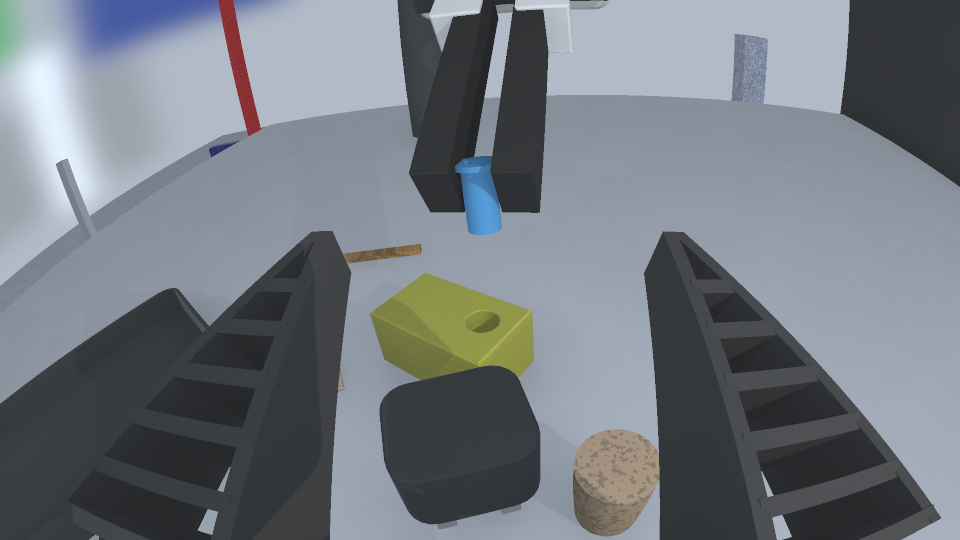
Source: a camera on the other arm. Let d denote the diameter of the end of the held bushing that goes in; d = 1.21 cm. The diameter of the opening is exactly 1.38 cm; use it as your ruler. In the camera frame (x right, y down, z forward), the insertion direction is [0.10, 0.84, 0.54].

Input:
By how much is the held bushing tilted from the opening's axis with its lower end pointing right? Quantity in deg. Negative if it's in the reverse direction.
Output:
+0.5

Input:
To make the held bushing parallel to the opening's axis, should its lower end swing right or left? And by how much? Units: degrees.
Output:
0.5° left
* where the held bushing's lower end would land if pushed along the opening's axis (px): [494, 315]

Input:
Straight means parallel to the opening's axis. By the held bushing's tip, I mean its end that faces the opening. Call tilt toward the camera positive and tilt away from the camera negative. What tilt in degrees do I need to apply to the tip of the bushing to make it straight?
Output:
-6.5°

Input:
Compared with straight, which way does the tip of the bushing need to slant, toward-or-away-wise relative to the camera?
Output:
Away from the camera
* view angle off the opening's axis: 50.8°

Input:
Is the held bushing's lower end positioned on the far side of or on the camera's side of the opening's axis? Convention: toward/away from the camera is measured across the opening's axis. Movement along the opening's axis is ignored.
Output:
far side

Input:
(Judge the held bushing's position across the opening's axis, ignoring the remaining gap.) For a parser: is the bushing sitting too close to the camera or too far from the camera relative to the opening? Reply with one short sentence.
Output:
It is too far from the camera.
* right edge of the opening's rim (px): [499, 318]
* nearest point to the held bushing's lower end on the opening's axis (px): [471, 233]
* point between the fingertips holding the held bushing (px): [476, 194]
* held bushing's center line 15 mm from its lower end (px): [480, 188]
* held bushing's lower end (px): [484, 228]
